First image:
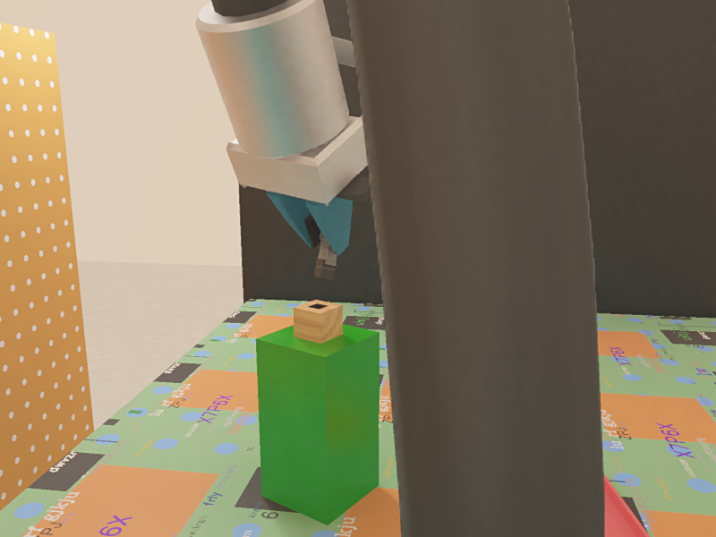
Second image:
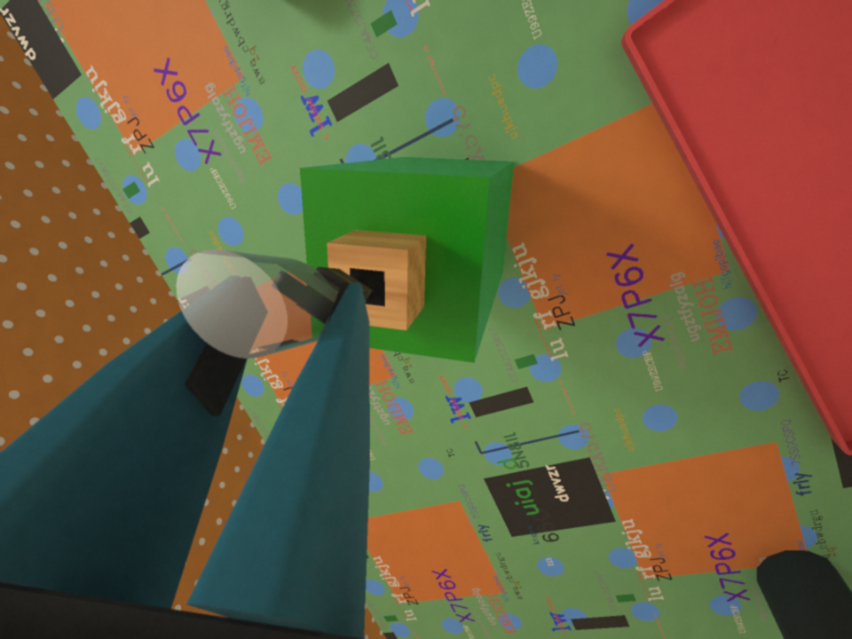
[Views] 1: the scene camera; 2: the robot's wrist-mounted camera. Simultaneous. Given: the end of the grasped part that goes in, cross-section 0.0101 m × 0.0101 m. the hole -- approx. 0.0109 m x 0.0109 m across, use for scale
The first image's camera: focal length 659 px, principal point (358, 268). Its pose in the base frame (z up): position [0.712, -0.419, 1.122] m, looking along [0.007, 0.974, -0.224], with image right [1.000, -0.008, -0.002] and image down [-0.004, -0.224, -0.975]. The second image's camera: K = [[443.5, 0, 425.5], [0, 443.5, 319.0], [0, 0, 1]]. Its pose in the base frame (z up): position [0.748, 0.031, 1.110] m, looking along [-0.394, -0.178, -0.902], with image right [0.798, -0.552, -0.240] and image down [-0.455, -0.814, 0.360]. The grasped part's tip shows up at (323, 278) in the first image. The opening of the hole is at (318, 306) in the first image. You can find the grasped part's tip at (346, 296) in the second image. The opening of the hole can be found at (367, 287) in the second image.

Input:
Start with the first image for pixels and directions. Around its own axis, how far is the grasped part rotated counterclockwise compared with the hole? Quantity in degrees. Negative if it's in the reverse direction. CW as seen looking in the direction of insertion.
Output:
-26

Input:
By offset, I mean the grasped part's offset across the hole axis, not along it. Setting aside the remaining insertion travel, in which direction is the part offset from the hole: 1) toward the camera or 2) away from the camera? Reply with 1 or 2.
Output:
2

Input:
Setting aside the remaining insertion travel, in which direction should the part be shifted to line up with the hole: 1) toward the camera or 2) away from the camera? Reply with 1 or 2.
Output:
1

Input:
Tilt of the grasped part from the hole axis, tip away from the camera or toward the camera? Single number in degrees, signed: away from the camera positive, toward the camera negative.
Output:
-13

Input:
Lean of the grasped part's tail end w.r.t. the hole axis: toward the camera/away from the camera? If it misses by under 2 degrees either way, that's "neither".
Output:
away

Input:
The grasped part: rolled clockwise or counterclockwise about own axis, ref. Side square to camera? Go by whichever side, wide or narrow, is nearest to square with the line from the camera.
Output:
counterclockwise

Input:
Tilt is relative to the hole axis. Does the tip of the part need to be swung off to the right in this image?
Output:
Yes.

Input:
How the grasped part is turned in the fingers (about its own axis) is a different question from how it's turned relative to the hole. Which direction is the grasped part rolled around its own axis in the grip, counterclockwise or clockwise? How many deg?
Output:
clockwise, 29 degrees
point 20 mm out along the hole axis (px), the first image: (317, 278)
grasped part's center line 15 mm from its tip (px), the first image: (327, 257)
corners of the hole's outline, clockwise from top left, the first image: (307, 306), (317, 303), (329, 305), (319, 309)
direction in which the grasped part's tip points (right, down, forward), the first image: [-0.18, 0.98, -0.01]
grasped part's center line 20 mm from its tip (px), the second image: (310, 298)
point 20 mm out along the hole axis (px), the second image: (339, 310)
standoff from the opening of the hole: 20 mm
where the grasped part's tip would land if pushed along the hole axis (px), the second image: (373, 275)
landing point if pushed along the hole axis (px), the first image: (323, 305)

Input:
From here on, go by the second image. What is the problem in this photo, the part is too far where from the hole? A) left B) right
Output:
B

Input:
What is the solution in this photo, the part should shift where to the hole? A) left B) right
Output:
A
